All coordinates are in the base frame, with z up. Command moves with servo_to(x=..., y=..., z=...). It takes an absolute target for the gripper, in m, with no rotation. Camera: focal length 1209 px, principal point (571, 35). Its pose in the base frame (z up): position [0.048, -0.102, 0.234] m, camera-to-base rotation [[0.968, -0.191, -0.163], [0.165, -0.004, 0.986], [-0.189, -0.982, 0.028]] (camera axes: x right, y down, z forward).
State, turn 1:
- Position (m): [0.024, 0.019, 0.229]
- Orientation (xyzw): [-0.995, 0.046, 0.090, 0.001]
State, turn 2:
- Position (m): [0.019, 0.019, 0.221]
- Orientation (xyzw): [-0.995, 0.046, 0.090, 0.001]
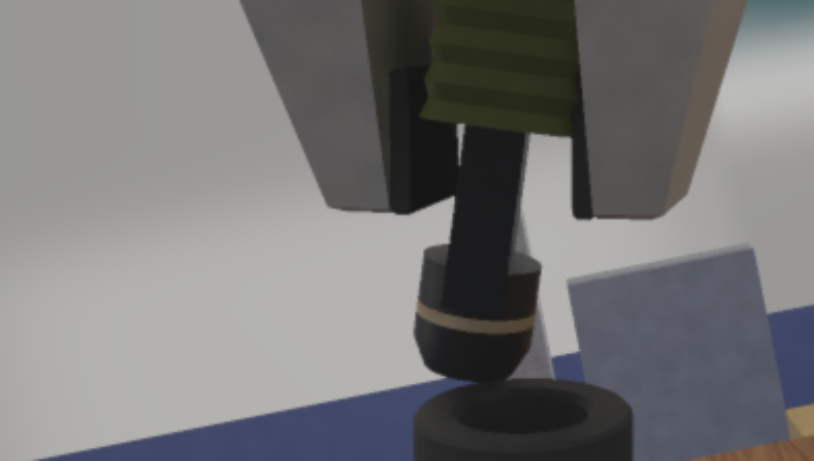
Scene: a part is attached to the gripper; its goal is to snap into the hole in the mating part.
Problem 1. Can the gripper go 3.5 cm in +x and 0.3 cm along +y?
servo_to(x=0.054, y=0.022, z=0.221)

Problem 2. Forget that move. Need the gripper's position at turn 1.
[0.024, 0.019, 0.229]
